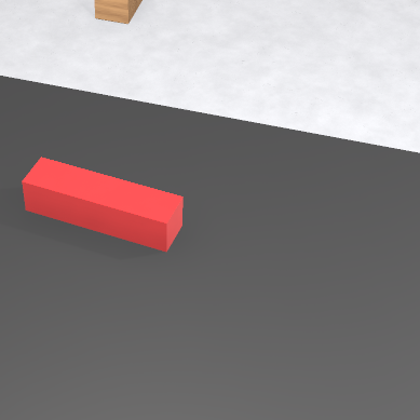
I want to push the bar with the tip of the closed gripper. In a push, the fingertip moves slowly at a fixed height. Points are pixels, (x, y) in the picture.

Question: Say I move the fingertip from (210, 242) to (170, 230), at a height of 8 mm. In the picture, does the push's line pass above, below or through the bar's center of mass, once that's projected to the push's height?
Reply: Through it

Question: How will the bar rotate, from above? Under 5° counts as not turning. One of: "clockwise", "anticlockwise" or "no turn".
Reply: no turn
